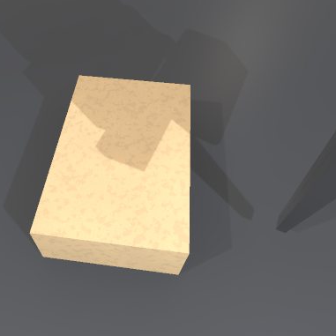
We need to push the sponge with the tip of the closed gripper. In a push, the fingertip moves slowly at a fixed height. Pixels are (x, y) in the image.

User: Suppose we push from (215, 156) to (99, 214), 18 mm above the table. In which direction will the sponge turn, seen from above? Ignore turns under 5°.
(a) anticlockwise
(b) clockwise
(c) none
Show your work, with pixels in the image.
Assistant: In the image, it goes mostly left.
The center of mass is at (123, 163).
The push's line passes below the center of mass.
Pushing left, below the center of mass, turns it clockwise.
Answer: b
